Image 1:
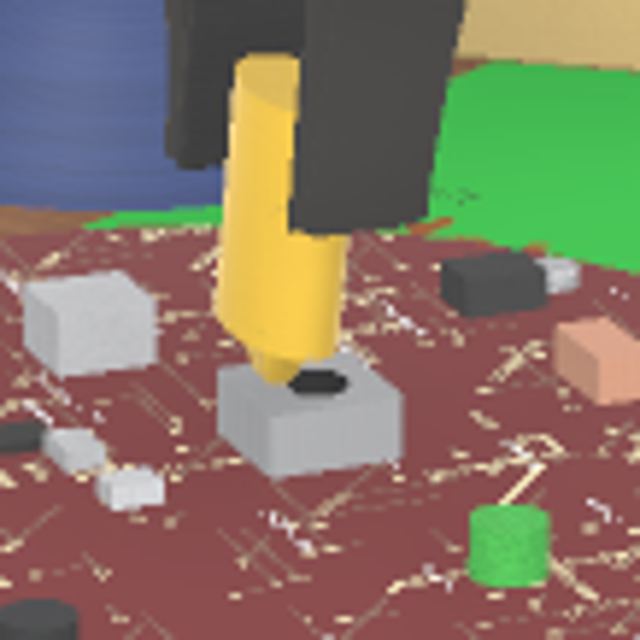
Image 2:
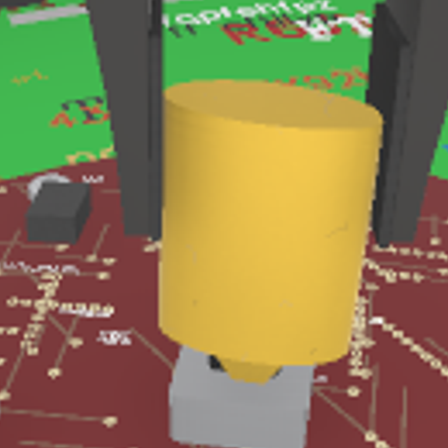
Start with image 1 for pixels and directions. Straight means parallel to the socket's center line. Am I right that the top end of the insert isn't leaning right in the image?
No
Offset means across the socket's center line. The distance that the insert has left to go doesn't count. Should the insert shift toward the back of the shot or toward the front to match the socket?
Toward the back
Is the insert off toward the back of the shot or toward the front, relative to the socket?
Toward the front
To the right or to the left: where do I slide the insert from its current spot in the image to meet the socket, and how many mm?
To the right, 3.6 mm
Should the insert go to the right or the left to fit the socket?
It should go to the right.
